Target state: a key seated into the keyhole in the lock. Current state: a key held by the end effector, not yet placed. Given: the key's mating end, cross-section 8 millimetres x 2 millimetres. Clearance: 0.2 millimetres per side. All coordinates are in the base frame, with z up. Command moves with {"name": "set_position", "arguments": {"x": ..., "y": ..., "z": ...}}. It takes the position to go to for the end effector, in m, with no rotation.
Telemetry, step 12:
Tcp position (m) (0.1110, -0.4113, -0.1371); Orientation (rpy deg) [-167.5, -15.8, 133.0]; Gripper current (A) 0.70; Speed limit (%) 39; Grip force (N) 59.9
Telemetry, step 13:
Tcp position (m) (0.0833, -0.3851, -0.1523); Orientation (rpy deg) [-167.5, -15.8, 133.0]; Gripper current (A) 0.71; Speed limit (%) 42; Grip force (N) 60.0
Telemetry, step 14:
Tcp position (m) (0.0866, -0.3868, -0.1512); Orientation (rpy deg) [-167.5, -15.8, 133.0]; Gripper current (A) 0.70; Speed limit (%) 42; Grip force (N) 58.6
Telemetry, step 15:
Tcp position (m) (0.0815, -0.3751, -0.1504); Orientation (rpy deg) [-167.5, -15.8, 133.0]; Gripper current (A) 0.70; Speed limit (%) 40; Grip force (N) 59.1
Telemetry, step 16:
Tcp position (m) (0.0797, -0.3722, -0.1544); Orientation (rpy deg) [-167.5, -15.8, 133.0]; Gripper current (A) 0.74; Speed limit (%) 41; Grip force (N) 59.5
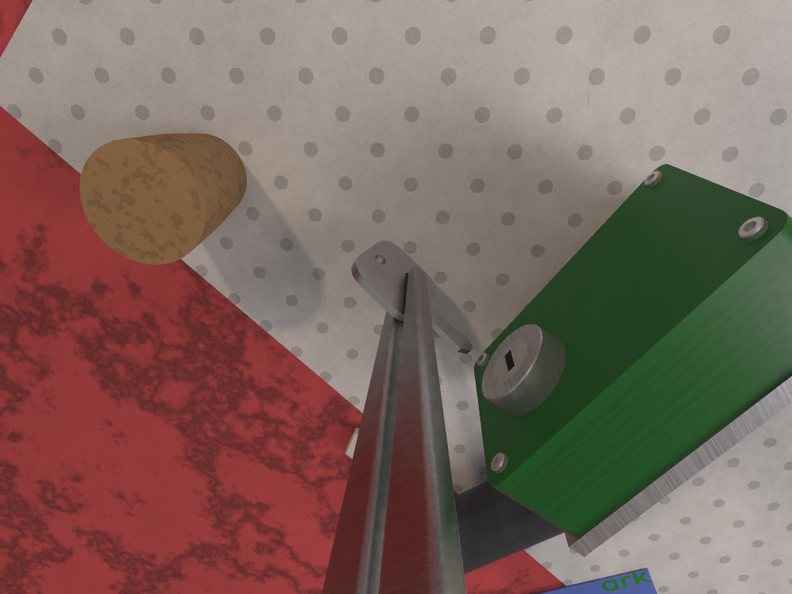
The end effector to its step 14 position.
{"name": "set_position", "arguments": {"x": 0.0866, "y": -0.3868, "z": -0.1512}}
